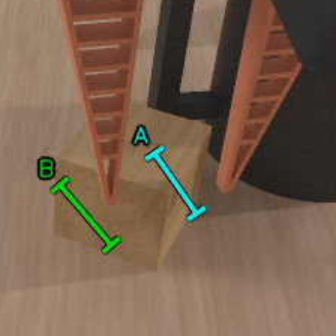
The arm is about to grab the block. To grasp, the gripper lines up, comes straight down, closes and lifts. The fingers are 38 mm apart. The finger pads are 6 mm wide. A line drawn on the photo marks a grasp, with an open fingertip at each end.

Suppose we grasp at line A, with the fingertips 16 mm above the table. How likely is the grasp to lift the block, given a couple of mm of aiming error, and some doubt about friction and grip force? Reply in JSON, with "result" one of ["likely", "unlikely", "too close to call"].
{"result": "unlikely"}
